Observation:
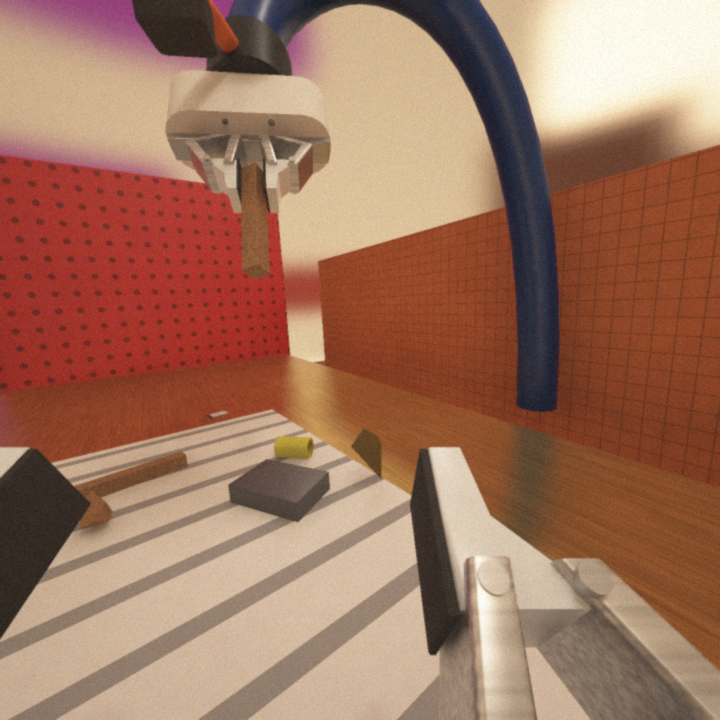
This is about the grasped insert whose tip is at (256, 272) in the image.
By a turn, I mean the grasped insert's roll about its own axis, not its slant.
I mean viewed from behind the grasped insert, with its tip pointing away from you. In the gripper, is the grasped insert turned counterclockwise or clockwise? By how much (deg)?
28° clockwise
